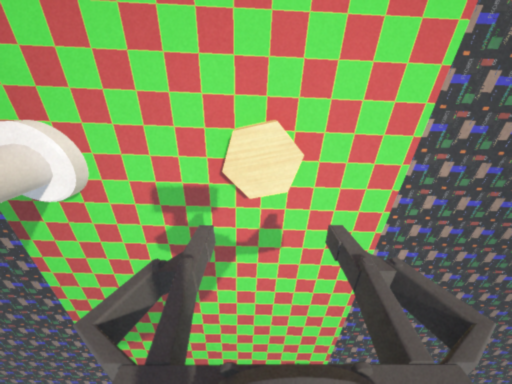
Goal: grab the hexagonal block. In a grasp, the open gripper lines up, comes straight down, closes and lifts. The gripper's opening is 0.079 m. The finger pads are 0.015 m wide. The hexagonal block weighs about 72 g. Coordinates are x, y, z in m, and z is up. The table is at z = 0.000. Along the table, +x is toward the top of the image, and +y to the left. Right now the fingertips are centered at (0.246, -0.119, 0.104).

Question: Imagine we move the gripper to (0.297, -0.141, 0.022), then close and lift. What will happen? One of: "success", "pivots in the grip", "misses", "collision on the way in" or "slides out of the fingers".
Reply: collision on the way in

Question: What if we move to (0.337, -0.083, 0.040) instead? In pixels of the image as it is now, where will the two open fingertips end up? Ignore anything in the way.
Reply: (176, 93) and (273, 92)

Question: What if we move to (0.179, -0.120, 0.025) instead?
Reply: (233, 236) and (296, 236)

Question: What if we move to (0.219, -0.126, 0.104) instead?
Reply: (227, 261) and (330, 260)

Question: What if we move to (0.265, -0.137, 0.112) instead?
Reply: (237, 217) and (363, 216)
